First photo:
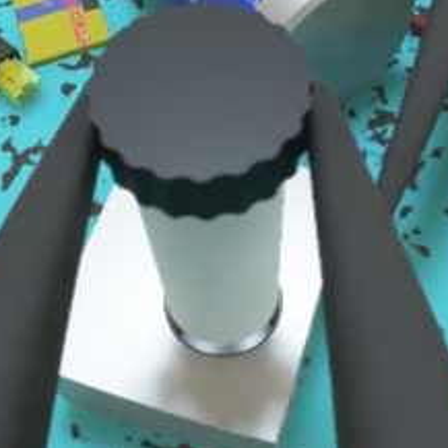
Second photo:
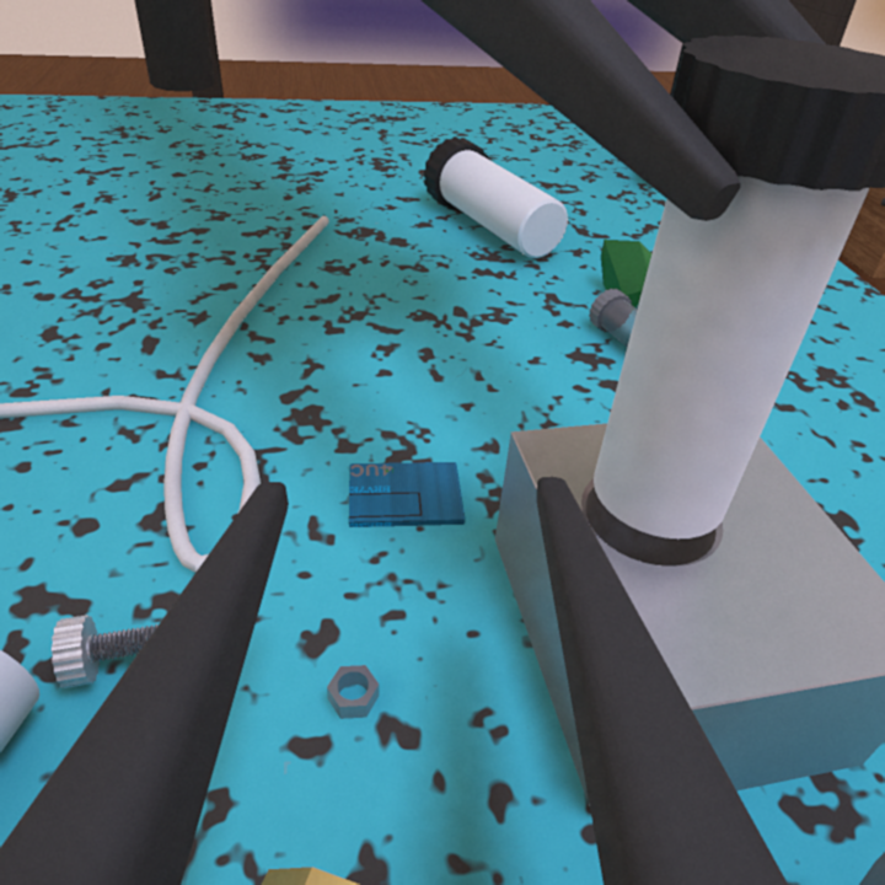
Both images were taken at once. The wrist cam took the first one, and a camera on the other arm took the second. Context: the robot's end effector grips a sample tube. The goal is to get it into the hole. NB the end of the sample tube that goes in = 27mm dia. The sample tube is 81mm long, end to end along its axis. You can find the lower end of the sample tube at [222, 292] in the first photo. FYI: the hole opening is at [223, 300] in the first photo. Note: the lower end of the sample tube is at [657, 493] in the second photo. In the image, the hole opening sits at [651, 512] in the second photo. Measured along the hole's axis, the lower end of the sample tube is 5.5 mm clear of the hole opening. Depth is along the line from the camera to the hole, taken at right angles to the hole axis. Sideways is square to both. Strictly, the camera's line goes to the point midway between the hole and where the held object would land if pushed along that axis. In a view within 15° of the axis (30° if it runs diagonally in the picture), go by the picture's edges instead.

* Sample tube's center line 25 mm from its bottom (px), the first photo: [217, 247]
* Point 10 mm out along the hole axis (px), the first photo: [221, 285]
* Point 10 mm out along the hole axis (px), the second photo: [663, 478]
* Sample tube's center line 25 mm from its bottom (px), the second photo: [691, 396]
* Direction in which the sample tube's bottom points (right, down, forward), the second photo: [-0.06, 0.77, 0.63]
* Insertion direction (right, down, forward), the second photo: [-0.06, 0.77, 0.64]
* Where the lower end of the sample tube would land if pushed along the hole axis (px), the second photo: [651, 512]
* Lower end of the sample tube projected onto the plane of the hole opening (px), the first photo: [223, 300]
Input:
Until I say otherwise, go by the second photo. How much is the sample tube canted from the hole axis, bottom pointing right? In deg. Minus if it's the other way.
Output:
0
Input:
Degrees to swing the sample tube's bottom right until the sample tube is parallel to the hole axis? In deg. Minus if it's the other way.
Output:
0
